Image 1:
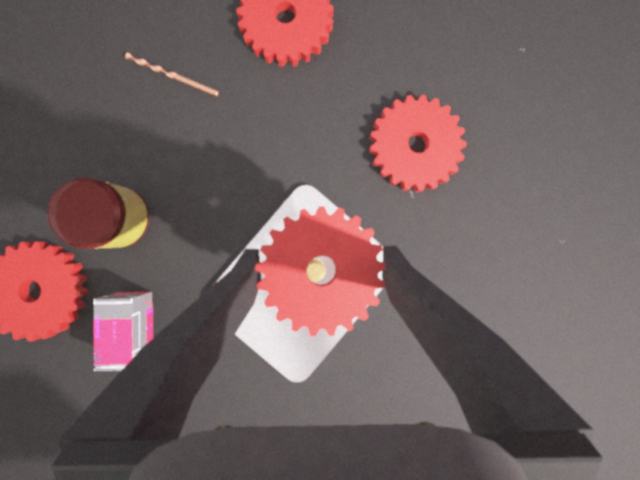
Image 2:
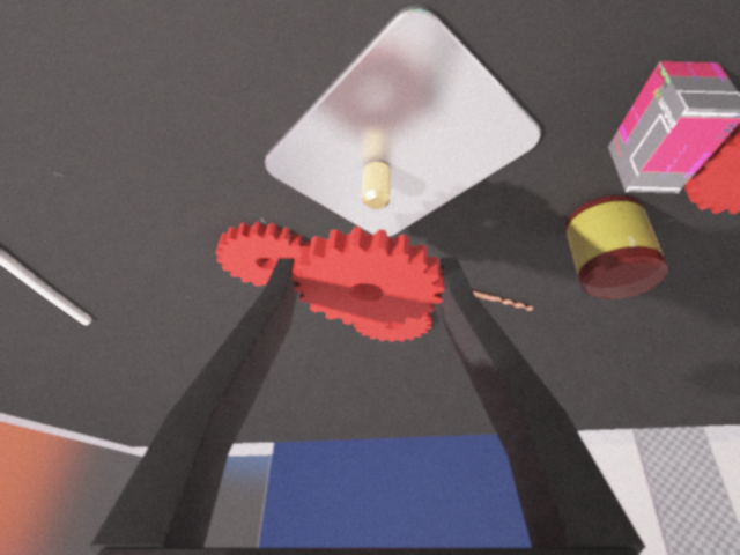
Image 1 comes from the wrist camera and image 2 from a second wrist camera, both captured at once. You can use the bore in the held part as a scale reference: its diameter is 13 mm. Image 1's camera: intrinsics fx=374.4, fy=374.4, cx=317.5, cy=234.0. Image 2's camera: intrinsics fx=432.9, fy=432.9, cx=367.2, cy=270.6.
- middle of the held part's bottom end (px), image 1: (320,269)
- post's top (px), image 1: (314,270)
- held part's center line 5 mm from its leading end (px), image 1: (321,270)
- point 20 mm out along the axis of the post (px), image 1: (315,274)
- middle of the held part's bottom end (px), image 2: (368,274)
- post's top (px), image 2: (376,203)
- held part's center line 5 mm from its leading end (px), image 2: (367,286)
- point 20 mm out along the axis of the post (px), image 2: (374,243)
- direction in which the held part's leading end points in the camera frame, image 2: [0.08, -0.83, 0.56]
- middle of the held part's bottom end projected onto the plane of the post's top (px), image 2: (371,208)
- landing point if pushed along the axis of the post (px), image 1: (318,264)
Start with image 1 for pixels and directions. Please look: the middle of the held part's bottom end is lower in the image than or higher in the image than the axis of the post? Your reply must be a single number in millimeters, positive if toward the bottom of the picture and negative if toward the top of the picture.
-3.2
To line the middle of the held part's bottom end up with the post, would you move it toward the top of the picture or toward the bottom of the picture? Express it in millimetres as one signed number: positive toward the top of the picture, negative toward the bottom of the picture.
-3.2
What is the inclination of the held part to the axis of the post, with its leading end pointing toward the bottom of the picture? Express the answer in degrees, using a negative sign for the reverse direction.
-1
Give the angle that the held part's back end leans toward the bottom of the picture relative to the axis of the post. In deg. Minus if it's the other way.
1
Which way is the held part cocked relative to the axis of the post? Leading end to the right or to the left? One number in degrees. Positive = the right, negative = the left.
-3
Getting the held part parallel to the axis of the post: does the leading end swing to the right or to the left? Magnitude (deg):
3° right
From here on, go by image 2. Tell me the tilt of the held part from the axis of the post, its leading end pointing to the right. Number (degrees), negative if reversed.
3
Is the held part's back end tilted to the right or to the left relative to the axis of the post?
left
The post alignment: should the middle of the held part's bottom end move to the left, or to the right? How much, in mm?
1.9 mm right
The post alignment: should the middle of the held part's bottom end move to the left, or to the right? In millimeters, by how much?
1.9 mm right
